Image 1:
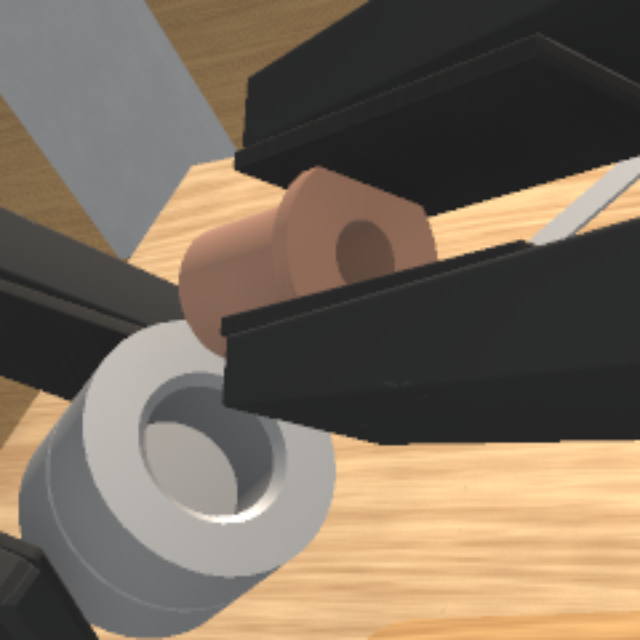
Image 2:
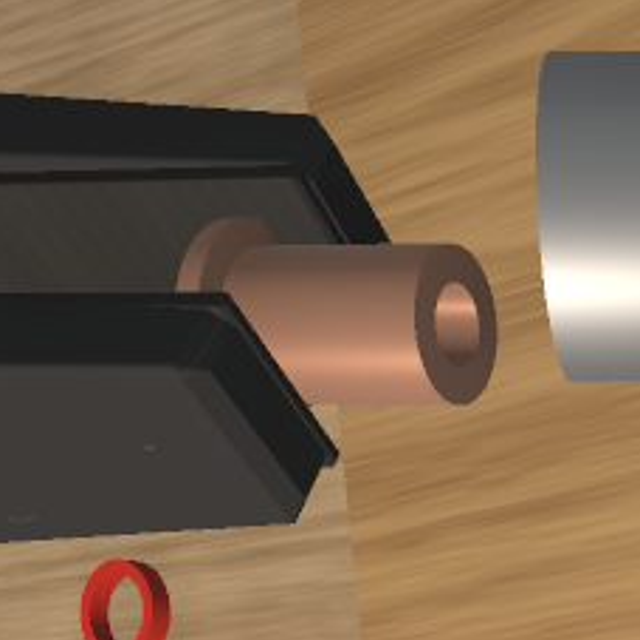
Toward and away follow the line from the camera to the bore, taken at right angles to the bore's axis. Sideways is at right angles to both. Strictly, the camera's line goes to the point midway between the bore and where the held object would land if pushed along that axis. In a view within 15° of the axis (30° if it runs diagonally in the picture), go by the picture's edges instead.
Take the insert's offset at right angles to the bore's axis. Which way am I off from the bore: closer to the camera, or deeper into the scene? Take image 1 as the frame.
Deeper into the scene.

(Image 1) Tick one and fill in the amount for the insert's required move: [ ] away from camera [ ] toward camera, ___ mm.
Toward camera, 9 mm

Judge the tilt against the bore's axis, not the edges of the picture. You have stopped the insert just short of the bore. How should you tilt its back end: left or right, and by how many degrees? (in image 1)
Left, 19°

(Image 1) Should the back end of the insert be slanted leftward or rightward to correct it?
It should be slanted leftward.

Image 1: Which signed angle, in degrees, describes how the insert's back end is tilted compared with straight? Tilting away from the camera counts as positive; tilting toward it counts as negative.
-2°

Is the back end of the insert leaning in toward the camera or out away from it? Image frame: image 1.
toward

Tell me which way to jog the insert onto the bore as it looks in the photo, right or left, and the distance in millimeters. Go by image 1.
Right, 8 millimeters

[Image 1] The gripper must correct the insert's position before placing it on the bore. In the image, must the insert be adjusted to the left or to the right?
To the right

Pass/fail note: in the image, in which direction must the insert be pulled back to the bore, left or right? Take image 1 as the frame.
Right
